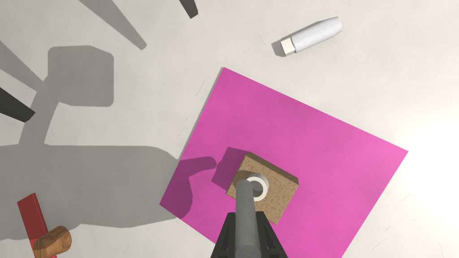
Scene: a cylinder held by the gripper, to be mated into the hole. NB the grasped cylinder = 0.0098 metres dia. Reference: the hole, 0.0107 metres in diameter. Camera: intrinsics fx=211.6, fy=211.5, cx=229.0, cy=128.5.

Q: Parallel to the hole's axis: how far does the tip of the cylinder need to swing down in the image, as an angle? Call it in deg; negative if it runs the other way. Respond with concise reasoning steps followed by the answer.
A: Tip at (243, 186)
30 mm back along its center line: (246, 220)
If it were straight, that would be at (230, 204)
The difference has a component of 16.7 px down in the image
At about 2.15 px/mm, that's 16.7 / 2.15 = 7.8 mm
Its tail end leans asin(7.8 / 30) = 15° that way, so its tip points up in the image
Final answer: 15
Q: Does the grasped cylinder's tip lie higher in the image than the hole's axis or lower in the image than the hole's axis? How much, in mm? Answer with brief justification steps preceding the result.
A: Tip at (243, 186), hole at (254, 188)
Gap along the axis ≈ 9.0 mm
Pushed straight in, it lands at (246, 183)
Its miss has a component of 5.3 px up in the image
Scale that way ≈ 1.56 px/mm
Offset = 5.3 / 1.56 = 3.4 mm
Final answer: 3.4 mm higher
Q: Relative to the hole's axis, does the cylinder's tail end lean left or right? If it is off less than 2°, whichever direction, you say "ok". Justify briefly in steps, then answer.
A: Tip at (243, 186)
30 mm back along its center line: (246, 220)
If it were straight, that would be at (230, 204)
The difference has a component of 14.9 px right
At about 2.11 px/mm, that's 14.9 / 2.11 = 7.1 mm
Its tail end leans asin(7.1 / 30) = 14° that way, so its tip points left
Final answer: right
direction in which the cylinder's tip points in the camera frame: [0.03, -0.26, 0.96]
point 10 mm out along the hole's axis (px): (252, 193)
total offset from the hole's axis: 6.1 mm
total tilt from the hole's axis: 20°
